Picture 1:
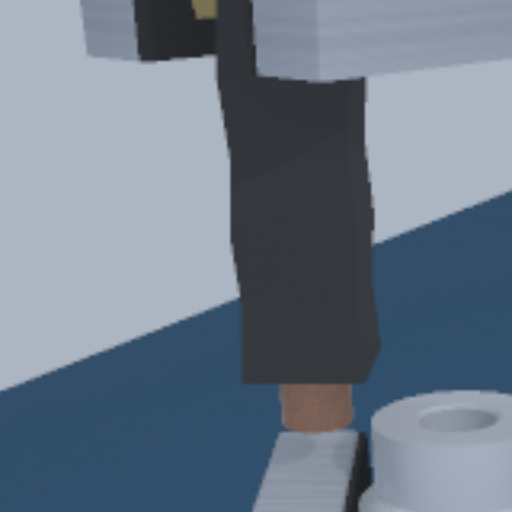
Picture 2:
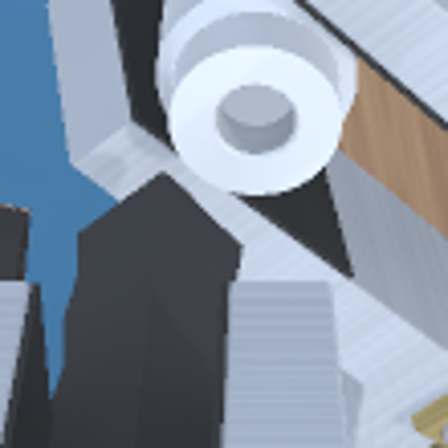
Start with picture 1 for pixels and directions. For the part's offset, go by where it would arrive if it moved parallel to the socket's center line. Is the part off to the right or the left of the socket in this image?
The left
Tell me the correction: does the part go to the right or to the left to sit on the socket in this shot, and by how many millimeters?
To the right, 12 millimeters
